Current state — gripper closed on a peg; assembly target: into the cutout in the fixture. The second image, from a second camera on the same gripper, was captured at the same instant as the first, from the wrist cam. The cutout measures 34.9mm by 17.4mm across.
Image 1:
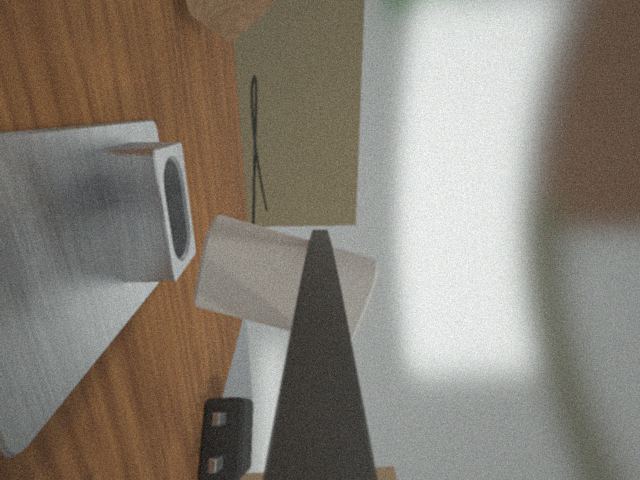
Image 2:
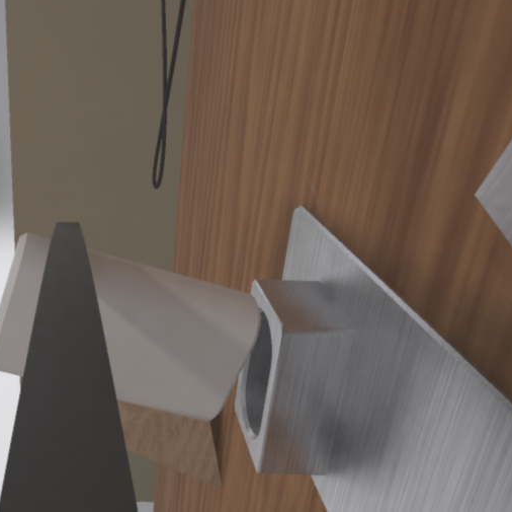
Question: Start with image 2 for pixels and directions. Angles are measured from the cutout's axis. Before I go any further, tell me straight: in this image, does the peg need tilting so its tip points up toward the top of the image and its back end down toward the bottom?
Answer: Yes
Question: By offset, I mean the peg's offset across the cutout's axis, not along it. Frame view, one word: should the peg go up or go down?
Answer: down
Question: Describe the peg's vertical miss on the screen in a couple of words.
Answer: Too far up
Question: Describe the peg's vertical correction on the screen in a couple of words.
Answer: Move it down
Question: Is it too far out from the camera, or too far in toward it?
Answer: Too far in toward the camera, 18.8 mm.
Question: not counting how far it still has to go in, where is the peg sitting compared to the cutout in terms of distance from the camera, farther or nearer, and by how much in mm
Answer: nearer, 18.8 mm
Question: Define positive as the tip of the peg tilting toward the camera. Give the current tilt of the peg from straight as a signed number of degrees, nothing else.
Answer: -12
